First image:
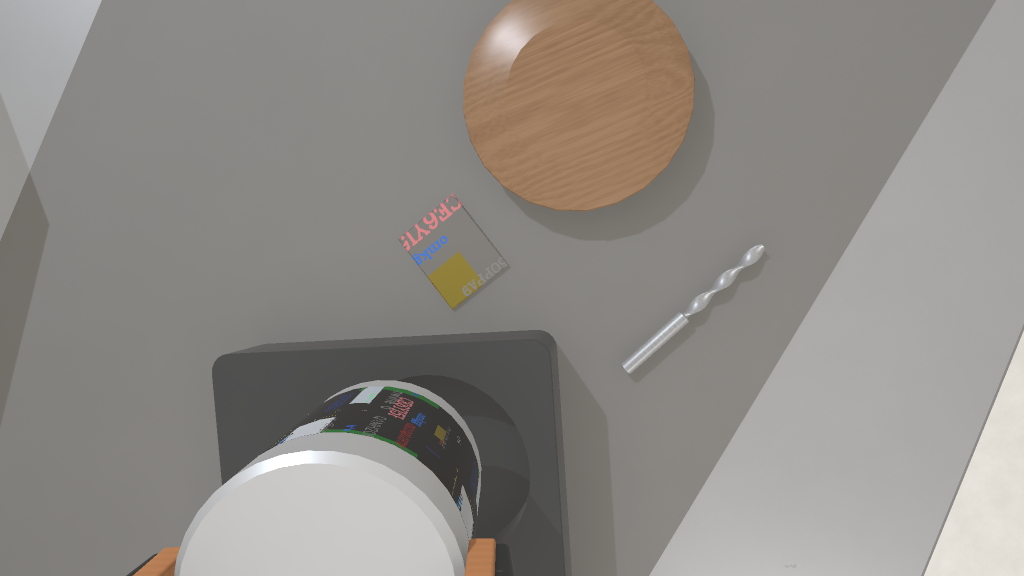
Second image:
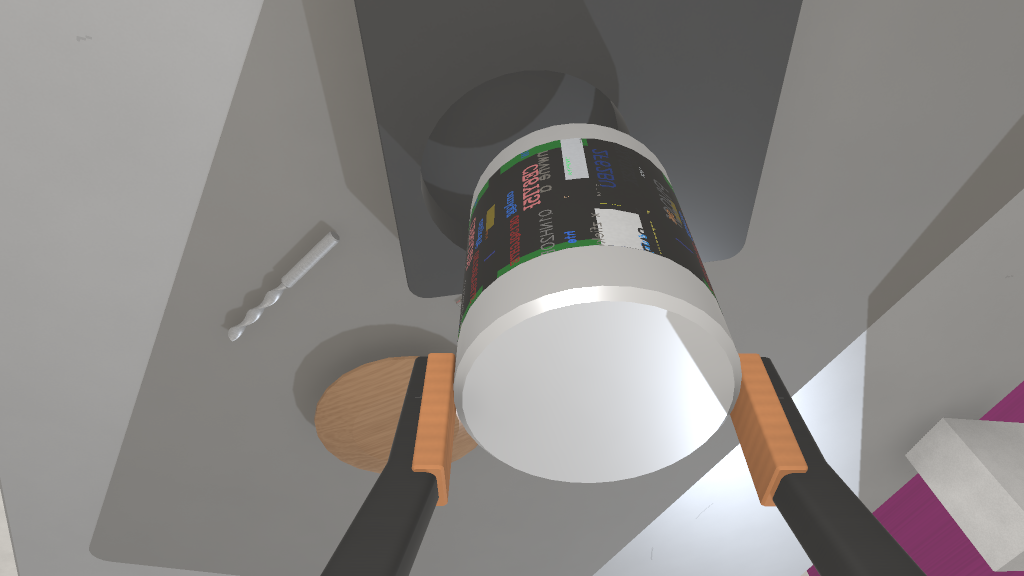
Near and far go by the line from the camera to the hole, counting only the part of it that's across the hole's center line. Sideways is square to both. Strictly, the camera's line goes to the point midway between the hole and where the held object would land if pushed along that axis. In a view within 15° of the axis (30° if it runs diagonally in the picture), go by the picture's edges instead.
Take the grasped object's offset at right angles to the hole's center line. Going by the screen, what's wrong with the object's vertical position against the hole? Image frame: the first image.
It's high
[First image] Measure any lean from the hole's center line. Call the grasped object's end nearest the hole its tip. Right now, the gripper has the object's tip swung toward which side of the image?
Left
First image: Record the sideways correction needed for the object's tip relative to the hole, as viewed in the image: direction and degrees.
Right, 9°
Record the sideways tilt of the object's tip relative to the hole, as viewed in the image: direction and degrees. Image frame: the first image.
Left, 9°
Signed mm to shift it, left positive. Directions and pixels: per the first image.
-10.6 mm
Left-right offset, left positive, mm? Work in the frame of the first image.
10.6 mm
